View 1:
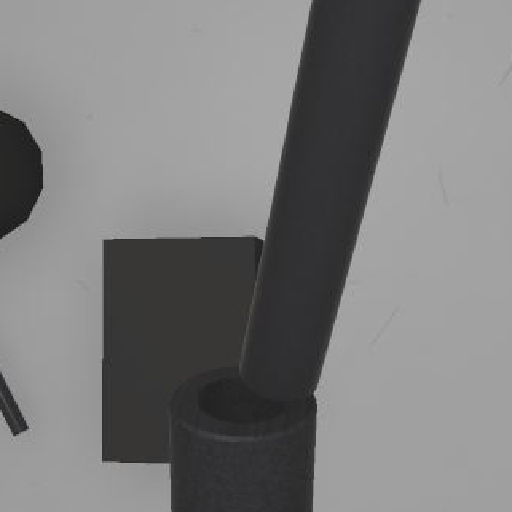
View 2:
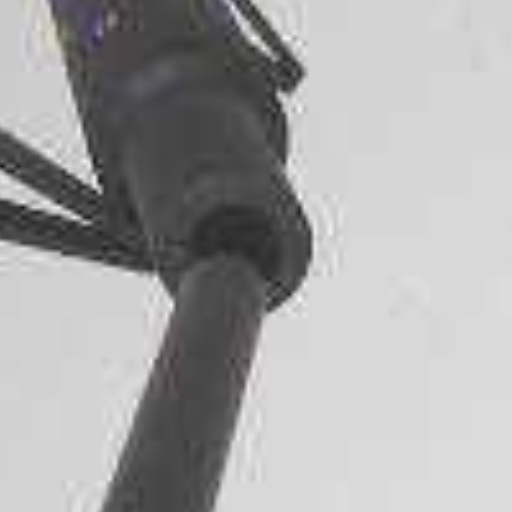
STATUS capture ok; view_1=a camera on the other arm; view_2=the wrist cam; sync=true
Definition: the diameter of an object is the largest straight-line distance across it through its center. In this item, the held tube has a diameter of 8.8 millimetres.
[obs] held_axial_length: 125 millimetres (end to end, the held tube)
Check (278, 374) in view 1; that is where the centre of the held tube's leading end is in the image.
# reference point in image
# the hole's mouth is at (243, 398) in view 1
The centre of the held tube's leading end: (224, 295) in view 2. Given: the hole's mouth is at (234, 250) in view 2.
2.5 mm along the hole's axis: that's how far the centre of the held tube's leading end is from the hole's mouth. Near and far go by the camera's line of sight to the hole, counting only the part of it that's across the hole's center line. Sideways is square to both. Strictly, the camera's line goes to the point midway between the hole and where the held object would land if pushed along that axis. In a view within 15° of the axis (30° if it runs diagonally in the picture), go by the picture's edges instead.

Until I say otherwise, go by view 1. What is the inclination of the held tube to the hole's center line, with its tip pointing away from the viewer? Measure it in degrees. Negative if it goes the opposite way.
12
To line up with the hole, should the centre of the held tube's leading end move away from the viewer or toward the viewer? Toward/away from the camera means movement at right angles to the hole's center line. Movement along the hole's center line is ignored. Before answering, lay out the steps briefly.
View 1: tip at (278, 374), hole at (243, 398)
View 2: tip at (224, 295), hole at (234, 250)
Let g be the gap along the axis, d the offset away from view 1's camera, and s the offset to the right in view 1
s ≈ 3.8 mm
In view 1 it looks 2.7 mm out along the axis: 0.87 g + 0.49 d - 0.01 s = 2.7
In view 2 it looks 3.7 mm out along the axis: 0.38 g + 0.79 d + 0.48 s = 3.7
Solving: g = 2.5 mm, d = 1.2 mm
Final answer: Toward
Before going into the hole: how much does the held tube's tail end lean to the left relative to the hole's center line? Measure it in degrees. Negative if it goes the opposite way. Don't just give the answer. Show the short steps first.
Tip at (278, 374)
30 mm back along its center line: (339, 115)
If it were straight, that would be at (286, 94)
The difference has a component of 49.4 px to the right
At about 10.85 px/mm, that's 49.4 / 10.85 = 4.6 mm
Its tail end leans asin(4.6 / 30) = 9° that way, so its tip points to the left
Final answer: -9
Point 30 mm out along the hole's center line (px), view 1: (246, 121)
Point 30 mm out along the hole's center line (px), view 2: (283, 370)
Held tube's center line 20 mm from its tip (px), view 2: (199, 376)
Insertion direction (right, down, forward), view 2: [-0.08, -0.29, 0.95]
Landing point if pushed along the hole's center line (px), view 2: (220, 286)
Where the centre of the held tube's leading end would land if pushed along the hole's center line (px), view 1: (278, 394)
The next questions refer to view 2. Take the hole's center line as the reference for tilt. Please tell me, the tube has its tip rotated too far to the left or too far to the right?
Too far to the right.
